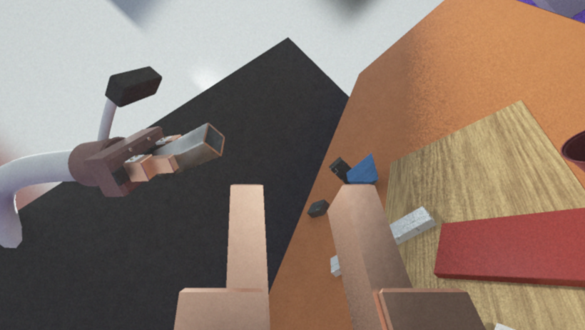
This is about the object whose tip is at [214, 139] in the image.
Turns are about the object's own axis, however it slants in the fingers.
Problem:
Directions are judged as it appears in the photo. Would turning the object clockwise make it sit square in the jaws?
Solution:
yes
